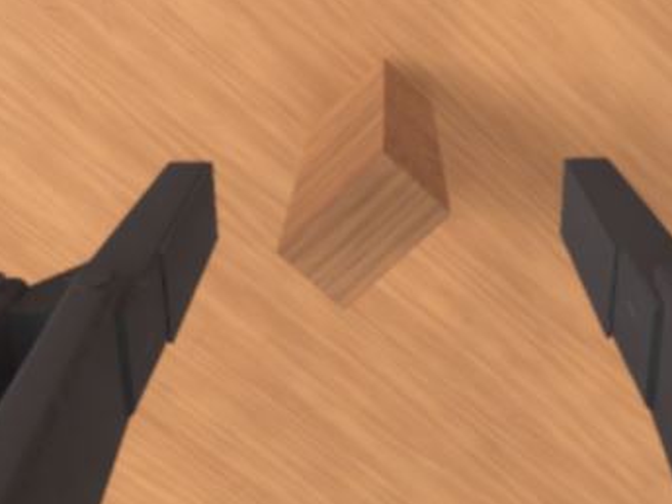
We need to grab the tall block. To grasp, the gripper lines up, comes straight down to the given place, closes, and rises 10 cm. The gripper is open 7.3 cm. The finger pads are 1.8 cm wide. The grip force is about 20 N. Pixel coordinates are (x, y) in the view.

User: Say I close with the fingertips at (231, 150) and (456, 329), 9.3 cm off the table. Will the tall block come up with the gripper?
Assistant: No
